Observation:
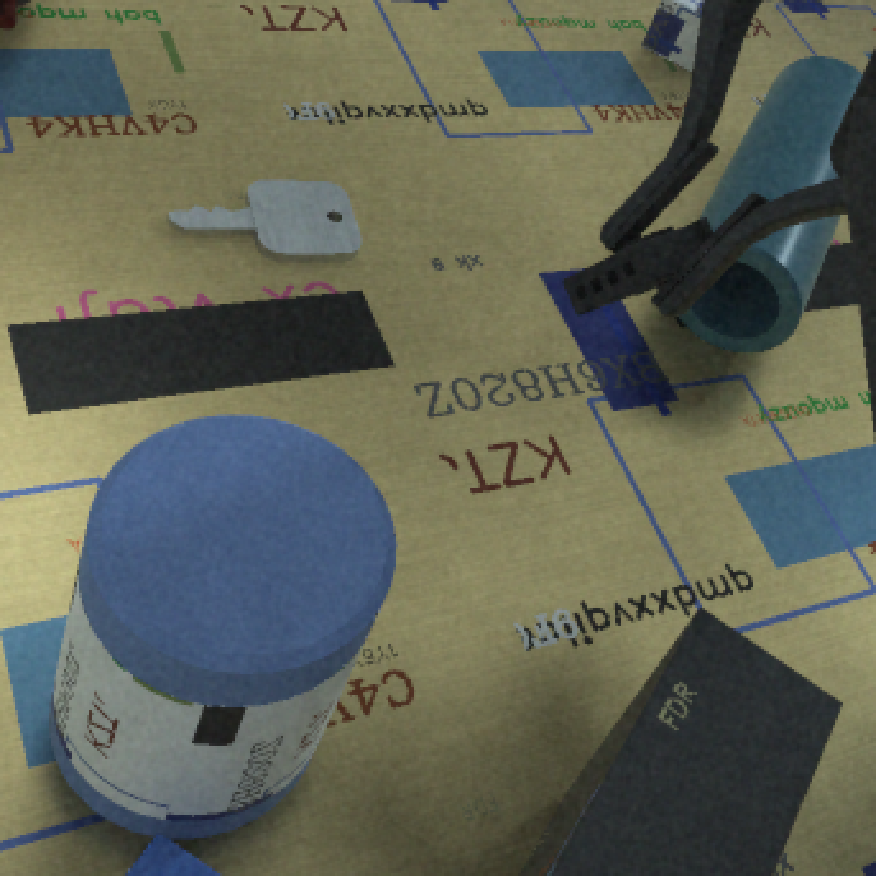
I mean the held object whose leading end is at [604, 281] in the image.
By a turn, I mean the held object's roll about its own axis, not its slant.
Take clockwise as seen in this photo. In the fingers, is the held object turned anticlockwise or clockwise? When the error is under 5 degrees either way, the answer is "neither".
Clockwise
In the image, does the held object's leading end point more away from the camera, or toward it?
Toward
